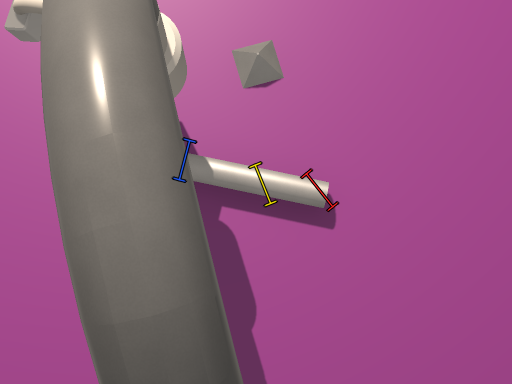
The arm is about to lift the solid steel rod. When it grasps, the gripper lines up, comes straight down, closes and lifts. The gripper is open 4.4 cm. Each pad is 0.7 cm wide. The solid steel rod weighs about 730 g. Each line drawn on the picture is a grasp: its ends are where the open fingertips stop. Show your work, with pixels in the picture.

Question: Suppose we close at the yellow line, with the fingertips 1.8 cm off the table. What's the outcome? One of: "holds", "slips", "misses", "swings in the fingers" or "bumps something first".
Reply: Open fingertips: (255, 165) and (270, 203)
Way in: clear.
The fingers overlap it by 1.0 cm from their tips.
They meet a corner or a slope.
That's too steep for friction to hold.
Answer: slips
